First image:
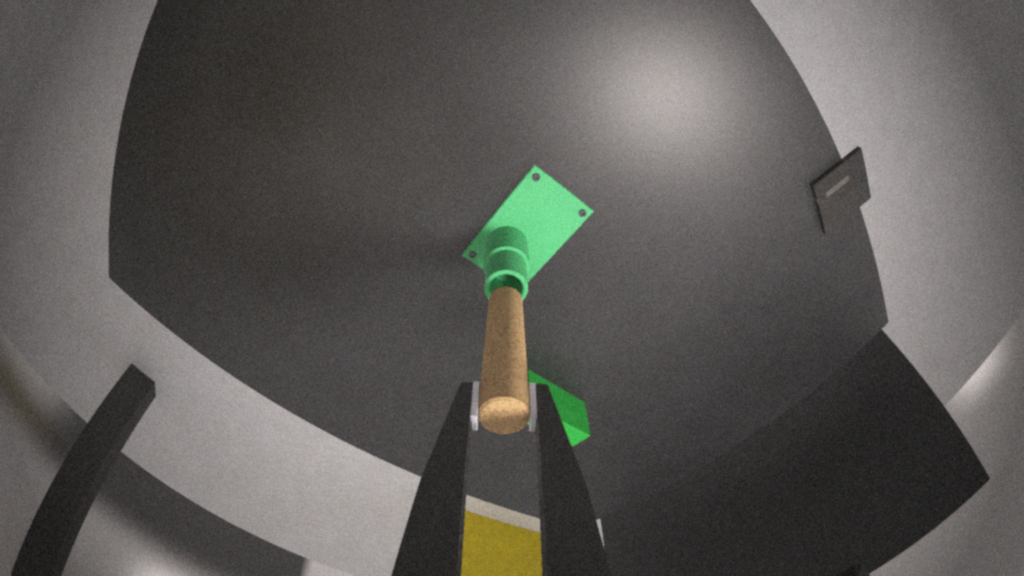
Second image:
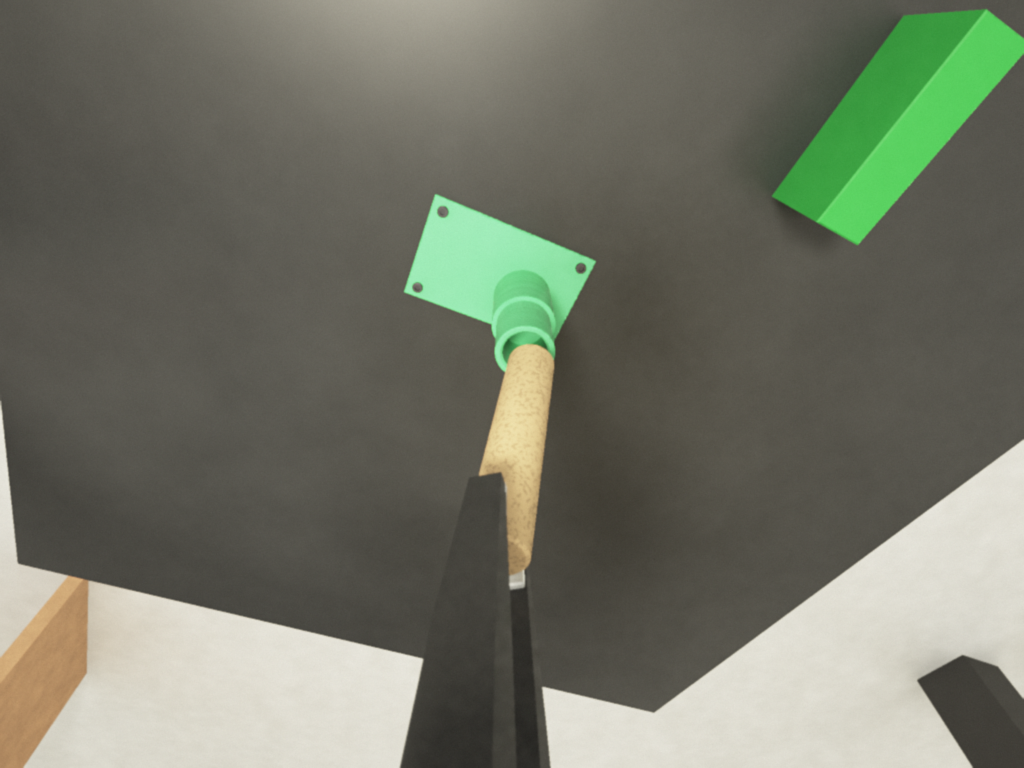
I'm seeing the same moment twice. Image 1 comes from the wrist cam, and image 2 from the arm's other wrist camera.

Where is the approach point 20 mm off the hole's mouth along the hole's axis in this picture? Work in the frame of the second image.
(526, 380)
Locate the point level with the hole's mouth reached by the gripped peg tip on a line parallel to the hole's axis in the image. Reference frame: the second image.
(530, 352)
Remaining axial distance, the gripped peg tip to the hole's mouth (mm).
8 mm
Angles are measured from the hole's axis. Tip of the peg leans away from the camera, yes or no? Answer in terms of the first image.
Yes
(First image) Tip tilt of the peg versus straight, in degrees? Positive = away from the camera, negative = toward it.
+8°
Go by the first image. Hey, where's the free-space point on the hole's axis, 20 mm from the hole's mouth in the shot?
(505, 310)
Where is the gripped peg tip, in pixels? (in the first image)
(505, 301)
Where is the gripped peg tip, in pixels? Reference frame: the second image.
(531, 362)
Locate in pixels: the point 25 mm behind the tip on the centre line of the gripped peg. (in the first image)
(505, 323)
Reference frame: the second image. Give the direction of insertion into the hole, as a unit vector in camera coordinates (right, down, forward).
[-0.01, -0.56, 0.83]
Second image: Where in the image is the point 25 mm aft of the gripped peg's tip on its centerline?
(524, 400)
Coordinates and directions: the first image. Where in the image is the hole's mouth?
(506, 289)
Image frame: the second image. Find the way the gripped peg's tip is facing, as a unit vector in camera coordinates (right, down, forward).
[0.13, -0.58, 0.80]
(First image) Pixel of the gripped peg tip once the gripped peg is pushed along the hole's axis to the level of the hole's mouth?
(505, 292)
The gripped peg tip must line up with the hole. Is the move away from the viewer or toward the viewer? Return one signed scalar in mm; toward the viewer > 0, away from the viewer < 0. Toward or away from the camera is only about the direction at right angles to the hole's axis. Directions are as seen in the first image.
2
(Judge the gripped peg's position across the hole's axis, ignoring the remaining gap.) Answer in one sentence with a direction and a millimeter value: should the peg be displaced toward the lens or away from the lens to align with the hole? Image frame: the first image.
It should be displaced 2 mm toward the lens.
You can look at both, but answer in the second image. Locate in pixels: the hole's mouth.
(525, 353)
